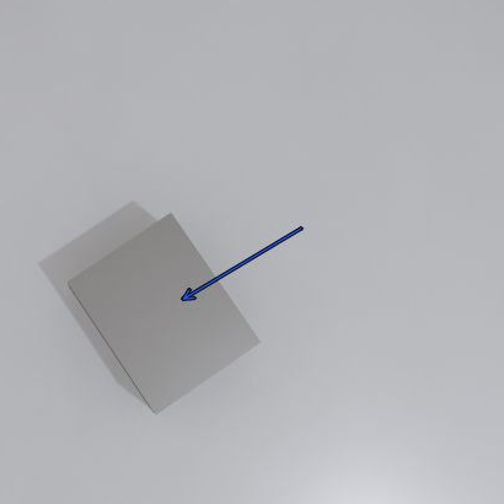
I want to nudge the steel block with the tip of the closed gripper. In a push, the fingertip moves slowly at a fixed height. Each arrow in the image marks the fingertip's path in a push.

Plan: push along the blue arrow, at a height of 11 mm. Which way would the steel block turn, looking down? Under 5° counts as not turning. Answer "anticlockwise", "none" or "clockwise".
none
